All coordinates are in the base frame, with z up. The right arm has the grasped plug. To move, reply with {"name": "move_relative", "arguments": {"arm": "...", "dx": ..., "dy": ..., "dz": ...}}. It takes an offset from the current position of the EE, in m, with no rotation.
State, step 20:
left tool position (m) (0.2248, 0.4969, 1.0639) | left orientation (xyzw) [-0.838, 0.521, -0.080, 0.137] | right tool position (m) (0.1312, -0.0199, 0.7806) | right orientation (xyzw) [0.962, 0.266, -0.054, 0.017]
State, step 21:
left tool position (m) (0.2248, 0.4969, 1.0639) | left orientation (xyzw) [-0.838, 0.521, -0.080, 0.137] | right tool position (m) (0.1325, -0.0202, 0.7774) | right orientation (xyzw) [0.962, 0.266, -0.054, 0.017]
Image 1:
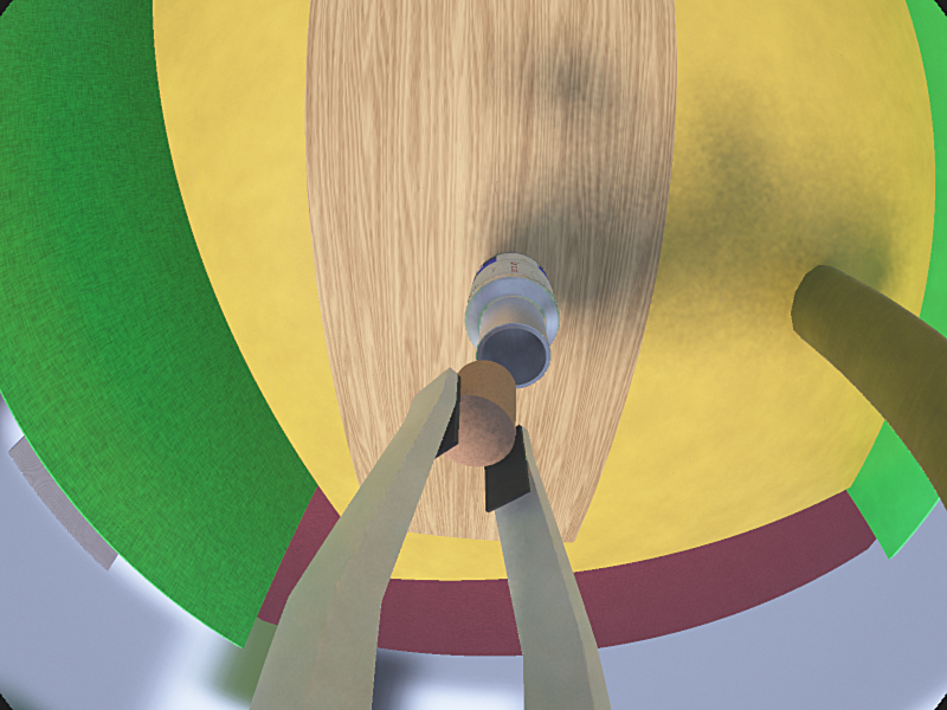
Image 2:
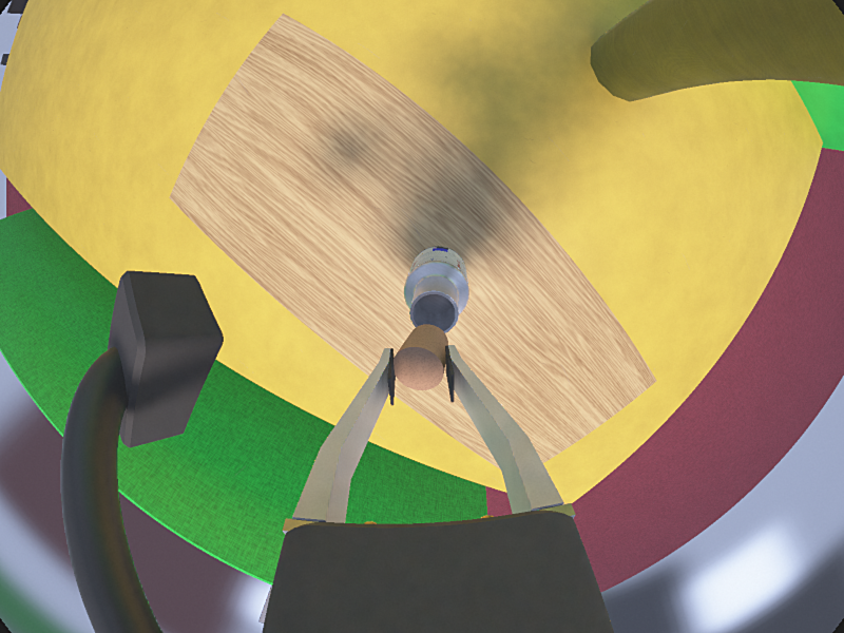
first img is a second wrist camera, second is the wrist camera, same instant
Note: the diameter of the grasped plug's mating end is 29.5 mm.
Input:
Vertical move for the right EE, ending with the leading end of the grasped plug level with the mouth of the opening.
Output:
{"name": "move_relative", "arguments": {"arm": "right", "dx": 0.0000, "dy": 0.0000, "dz": -0.0153}}
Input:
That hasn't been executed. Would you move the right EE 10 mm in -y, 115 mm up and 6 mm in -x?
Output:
{"name": "move_relative", "arguments": {"arm": "right", "dx": -0.0060, "dy": -0.0100, "dz": 0.1150}}
